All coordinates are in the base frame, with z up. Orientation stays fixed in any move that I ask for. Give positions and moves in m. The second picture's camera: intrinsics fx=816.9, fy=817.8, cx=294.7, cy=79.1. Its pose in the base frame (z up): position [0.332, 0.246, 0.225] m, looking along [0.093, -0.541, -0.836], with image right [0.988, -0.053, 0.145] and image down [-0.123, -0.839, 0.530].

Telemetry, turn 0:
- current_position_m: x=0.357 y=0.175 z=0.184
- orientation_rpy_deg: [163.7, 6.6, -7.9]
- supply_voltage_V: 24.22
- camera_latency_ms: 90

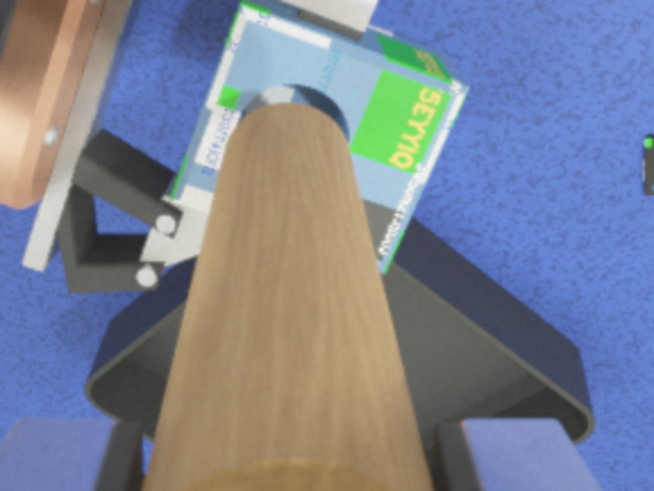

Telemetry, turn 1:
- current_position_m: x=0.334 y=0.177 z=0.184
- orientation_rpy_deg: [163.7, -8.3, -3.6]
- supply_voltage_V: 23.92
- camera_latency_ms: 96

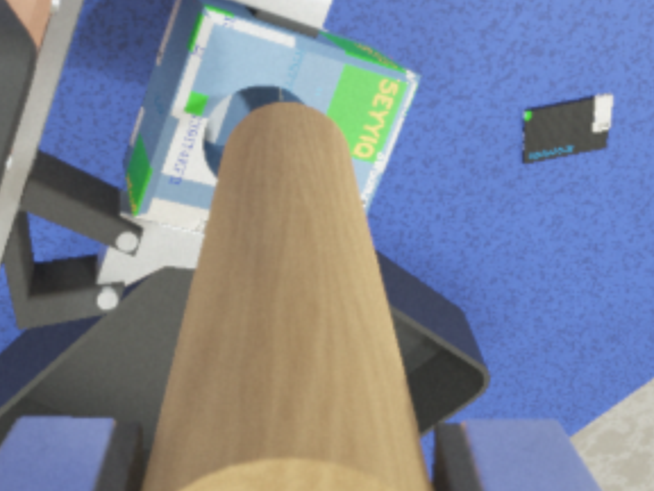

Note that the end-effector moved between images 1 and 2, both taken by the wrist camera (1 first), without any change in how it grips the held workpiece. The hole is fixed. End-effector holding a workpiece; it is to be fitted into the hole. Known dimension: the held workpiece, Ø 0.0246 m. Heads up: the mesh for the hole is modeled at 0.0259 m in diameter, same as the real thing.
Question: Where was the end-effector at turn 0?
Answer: x=0.357 y=0.175 z=0.184
